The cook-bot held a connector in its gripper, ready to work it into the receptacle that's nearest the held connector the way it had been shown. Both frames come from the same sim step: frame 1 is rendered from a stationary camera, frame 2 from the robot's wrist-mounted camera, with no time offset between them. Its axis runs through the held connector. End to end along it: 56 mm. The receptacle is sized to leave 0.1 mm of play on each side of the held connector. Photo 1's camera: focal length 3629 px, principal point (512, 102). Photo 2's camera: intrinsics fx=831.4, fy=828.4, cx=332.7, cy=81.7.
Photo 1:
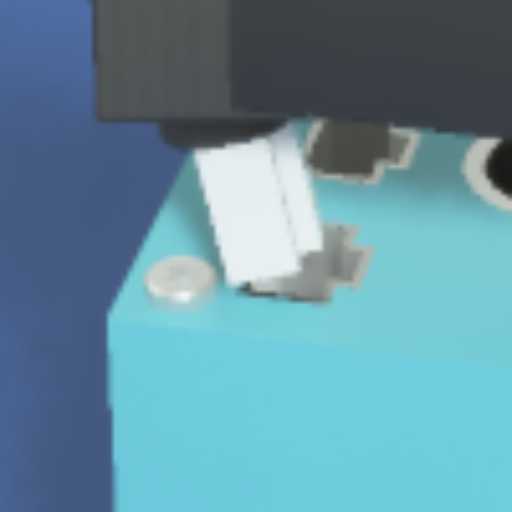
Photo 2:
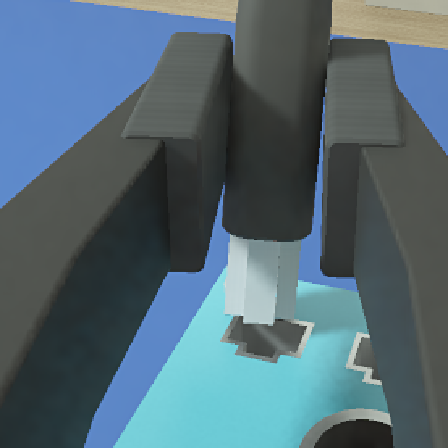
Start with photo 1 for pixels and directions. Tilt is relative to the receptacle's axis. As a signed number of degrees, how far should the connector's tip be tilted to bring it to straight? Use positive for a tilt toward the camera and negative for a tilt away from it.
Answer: -3°
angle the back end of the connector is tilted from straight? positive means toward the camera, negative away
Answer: -3°
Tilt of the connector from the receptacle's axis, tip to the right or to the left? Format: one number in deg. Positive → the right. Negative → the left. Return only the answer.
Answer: 12
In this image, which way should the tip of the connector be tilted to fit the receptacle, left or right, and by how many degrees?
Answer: Left, 12 degrees
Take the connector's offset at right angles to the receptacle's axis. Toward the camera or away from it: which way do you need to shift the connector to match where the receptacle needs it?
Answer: Away
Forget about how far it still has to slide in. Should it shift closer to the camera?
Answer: No
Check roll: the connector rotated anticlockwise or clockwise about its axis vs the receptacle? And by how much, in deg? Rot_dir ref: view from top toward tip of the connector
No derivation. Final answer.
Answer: 14° anticlockwise
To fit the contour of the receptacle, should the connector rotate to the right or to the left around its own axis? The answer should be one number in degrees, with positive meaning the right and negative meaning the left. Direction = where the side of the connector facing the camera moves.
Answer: -14
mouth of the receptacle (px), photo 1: (299, 259)
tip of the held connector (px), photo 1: (265, 248)
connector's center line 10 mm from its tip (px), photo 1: (242, 156)
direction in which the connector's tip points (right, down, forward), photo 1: [0.18, 0.86, 0.47]
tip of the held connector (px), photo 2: (260, 308)
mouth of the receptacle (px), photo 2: (267, 332)
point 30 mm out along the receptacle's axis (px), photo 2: (269, 176)
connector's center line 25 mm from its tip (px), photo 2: (272, 168)
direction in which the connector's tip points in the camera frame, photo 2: [-0.09, 0.97, 0.21]
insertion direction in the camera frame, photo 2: [-0.04, 0.91, 0.40]
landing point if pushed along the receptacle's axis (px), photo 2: (260, 319)
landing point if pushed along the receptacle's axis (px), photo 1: (265, 269)
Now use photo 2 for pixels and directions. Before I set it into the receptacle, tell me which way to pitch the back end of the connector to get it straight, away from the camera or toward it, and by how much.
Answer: Toward the camera by 11°
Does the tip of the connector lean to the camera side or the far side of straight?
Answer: It leans to the camera side, by 11°.
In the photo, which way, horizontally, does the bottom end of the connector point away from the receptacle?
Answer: Left
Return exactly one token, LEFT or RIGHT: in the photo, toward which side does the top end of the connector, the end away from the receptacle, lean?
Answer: RIGHT
